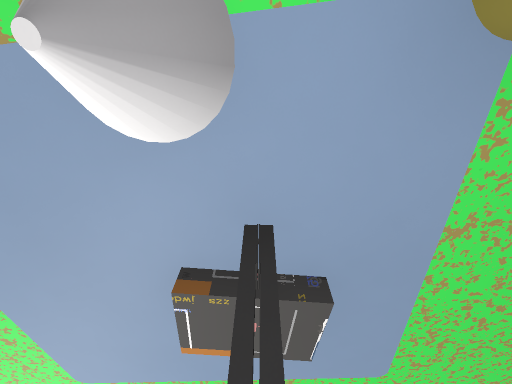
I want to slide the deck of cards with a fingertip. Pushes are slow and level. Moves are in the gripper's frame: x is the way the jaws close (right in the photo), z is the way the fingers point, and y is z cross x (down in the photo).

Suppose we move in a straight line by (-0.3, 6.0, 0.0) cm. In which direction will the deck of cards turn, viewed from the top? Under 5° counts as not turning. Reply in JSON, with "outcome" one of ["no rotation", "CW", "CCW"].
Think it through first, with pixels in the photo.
The push goes from (258, 236) to (252, 310).
In the photo, it goes mostly down.
The center of mass is at (250, 317). Projected to the push's height, it's at (250, 323).
The push's line passes through the center of mass.
Pushing down, through the center of mass, slides it with almost no turn.
Answer: {"outcome": "no rotation"}
